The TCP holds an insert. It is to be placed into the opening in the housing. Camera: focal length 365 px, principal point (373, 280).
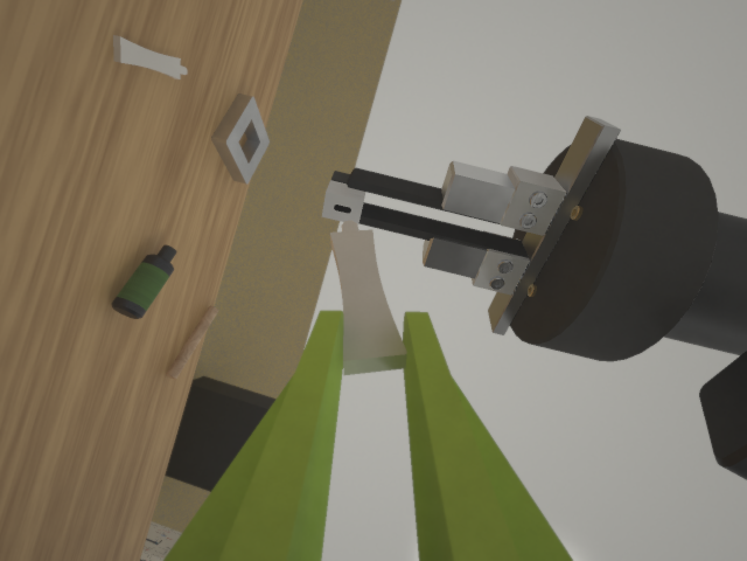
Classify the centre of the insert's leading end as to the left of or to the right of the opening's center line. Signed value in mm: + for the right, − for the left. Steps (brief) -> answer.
Leading end at (348, 221), opening at (342, 209)
Gap along the axis ≈ 7.6 mm
Pushed straight in, it lands at (351, 212)
Its miss has a component of 9.0 px to the right
Scale that way ≈ 2.83 px/mm
Offset = 9.0 / 2.83 = 3.2 mm
Final answer: 3.2

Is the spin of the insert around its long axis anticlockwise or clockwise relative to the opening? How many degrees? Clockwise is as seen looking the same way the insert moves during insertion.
13° anticlockwise

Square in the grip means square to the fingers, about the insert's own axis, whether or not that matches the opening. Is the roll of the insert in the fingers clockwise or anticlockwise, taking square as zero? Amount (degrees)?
0°

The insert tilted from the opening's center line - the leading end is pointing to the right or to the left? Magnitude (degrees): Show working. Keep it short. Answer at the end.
Leading end at (348, 221)
50 mm back along its center line: (368, 326)
If it were straight, that would be at (325, 319)
The difference has a component of 43.2 px to the right
At about 4.31 px/mm, that's 43.2 / 4.31 = 10.0 mm
Its tail end leans asin(10.0 / 50) = 12° that way, so its leading end points to the left
Final answer: 12° left
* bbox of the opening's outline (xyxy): [333, 204, 351, 213]
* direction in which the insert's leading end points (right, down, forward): [-0.14, -0.61, 0.78]
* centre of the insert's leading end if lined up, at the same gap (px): (339, 218)
